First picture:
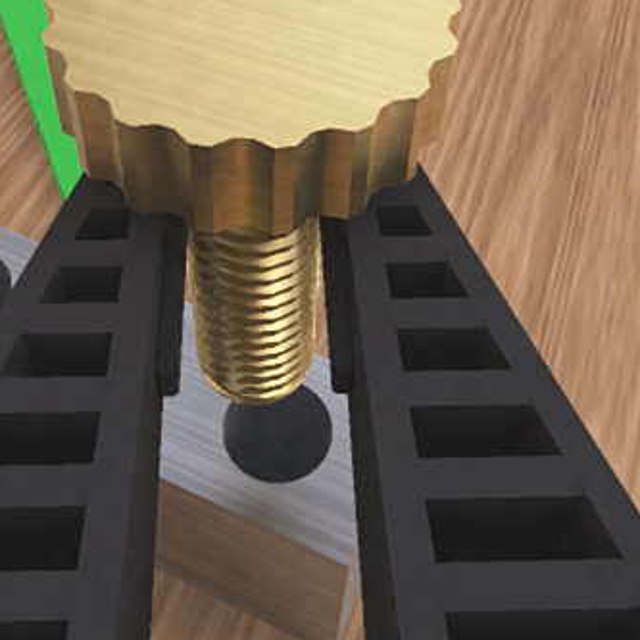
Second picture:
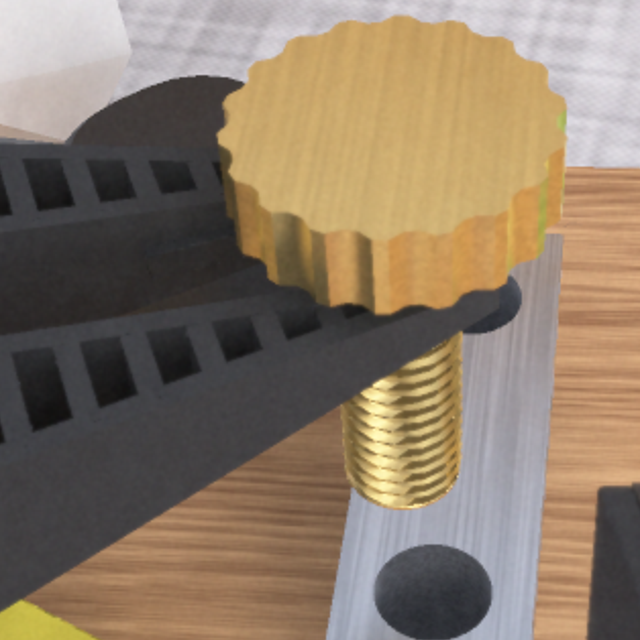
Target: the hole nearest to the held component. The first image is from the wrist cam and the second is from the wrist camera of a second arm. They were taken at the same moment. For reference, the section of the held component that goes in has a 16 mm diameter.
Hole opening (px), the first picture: (277, 428)
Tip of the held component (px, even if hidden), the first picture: (255, 354)
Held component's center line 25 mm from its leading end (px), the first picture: (254, 238)
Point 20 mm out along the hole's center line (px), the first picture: (279, 359)
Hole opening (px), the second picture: (432, 591)
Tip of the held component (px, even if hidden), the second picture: (403, 467)
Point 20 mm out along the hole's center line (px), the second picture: (431, 507)
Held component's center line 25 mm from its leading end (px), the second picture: (399, 341)
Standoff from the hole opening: 26.0 mm
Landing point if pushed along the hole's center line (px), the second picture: (407, 579)
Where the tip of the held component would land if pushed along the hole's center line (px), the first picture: (255, 446)
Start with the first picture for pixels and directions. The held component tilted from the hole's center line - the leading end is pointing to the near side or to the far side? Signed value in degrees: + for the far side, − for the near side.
0
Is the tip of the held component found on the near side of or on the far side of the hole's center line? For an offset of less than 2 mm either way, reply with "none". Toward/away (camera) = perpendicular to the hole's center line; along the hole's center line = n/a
Near side
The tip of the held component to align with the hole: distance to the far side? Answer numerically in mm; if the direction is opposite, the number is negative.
2.9
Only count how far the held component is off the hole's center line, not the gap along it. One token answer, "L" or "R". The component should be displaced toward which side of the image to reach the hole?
R
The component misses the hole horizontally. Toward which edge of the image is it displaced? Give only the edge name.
left
